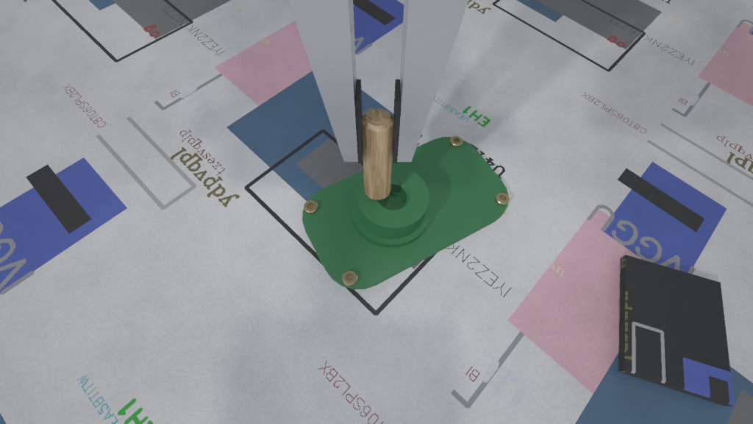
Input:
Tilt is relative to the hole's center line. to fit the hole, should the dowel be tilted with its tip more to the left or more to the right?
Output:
left

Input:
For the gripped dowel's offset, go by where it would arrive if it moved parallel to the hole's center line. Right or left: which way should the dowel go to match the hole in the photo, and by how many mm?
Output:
Right, 5 mm

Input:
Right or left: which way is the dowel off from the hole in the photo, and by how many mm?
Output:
Left, 5 mm

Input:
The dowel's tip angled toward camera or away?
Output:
toward

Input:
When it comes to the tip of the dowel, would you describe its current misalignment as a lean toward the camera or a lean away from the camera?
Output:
Toward
